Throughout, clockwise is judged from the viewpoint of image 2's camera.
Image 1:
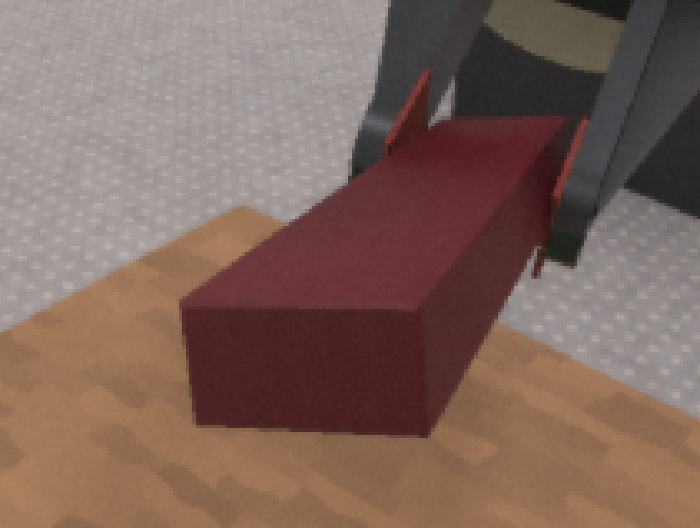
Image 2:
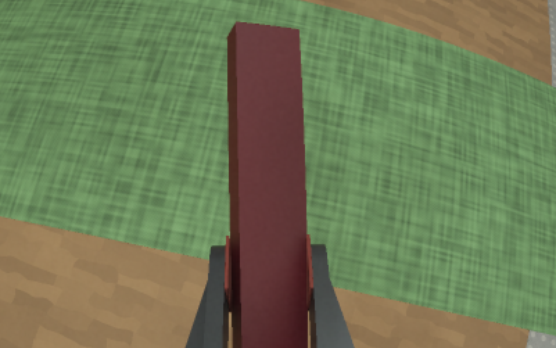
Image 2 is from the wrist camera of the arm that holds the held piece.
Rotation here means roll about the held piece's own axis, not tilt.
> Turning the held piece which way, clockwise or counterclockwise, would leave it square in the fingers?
counterclockwise
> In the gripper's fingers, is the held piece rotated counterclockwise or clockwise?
clockwise
